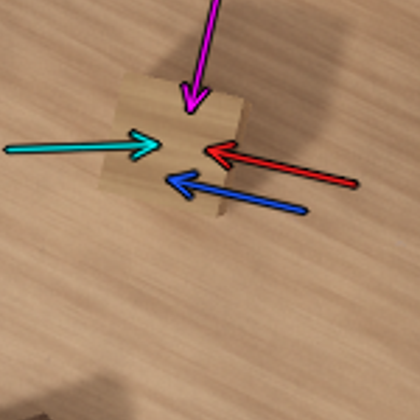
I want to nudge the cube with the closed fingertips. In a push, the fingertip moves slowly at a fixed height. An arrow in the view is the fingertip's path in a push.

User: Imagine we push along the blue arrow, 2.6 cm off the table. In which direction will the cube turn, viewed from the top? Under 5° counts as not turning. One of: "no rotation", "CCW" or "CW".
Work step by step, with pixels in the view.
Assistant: The push goes from [304, 211] to [170, 179].
In the view, it goes mostly left.
The center of mass is at [177, 145].
The push's line passes below the center of mass.
Pushing left, below the center of mass, turns it clockwise.
Answer: CW
